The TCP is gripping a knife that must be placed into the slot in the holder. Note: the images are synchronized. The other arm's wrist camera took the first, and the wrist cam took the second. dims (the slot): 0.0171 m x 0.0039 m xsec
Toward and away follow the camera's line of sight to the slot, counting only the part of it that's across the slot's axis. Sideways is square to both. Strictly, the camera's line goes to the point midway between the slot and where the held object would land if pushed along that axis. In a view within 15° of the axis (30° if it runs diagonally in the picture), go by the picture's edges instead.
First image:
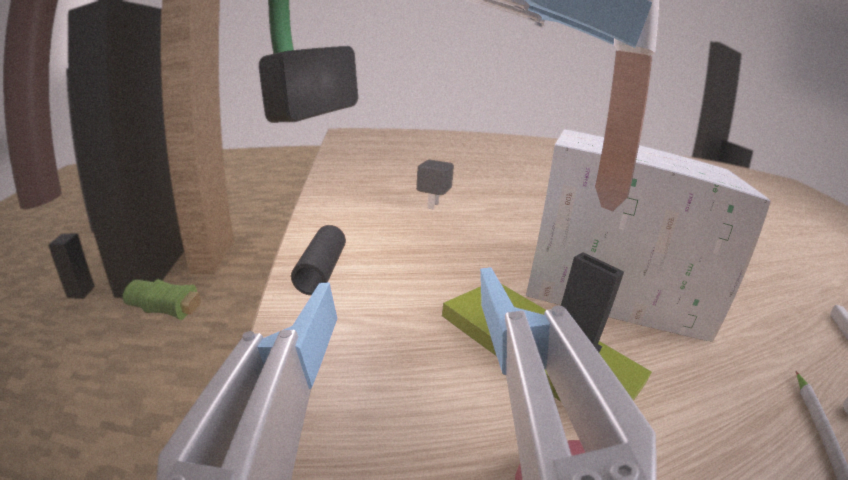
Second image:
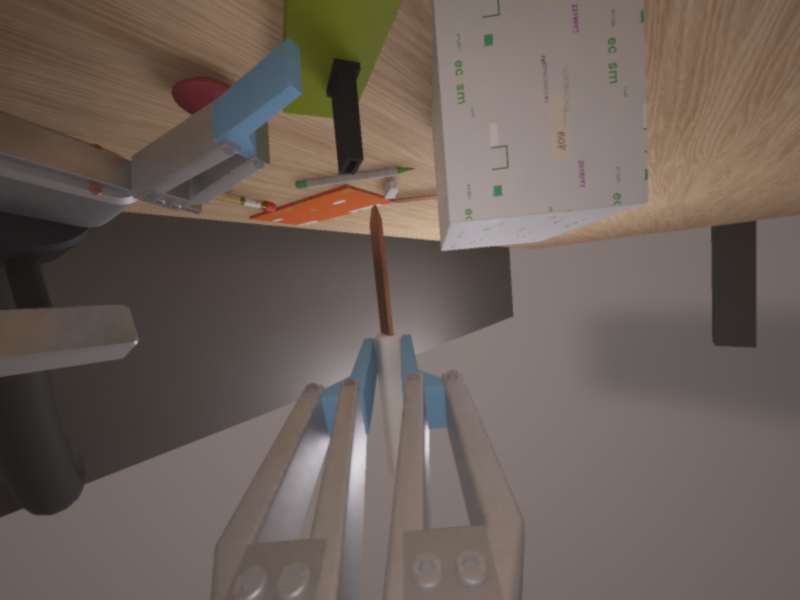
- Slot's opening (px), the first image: x=599, y=264
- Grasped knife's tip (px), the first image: x=607, y=209
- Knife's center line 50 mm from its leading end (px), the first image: x=629, y=93
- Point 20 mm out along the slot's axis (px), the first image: x=610, y=220
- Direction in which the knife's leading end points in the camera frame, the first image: [-0.06, 0.91, 0.42]
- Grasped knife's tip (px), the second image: x=373, y=206
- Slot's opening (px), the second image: x=350, y=167
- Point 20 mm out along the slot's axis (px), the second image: x=354, y=206
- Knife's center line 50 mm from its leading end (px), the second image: x=383, y=302
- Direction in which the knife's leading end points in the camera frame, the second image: [-0.10, -0.99, -0.07]
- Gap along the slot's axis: 21.4 mm
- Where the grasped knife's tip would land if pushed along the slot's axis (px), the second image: x=369, y=163
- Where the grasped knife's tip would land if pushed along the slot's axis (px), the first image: x=596, y=253
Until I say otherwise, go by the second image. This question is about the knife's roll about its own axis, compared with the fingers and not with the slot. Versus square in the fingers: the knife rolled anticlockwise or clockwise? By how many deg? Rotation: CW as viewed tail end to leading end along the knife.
Clockwise, 22.3°
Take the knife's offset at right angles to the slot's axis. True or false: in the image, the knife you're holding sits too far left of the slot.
False
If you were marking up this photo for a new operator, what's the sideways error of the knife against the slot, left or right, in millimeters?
Right, 9.9 mm
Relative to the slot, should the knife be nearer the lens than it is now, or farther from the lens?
Farther
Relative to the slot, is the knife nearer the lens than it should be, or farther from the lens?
Nearer
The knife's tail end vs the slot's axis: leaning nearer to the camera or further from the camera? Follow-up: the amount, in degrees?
Nearer, 0.4°
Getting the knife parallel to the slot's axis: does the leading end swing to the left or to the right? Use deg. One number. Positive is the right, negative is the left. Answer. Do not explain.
0.8
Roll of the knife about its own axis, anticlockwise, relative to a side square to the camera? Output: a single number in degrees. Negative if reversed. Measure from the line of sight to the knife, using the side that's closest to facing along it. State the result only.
-17.4
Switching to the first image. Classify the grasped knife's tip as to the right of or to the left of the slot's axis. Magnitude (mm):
Left, 2.6 mm
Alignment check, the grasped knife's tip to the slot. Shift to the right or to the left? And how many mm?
Right, 2.6 mm
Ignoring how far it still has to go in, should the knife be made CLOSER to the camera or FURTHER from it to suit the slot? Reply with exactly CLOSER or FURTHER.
CLOSER
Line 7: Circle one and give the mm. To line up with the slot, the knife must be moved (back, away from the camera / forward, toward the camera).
Forward, toward the camera, 10.2 mm
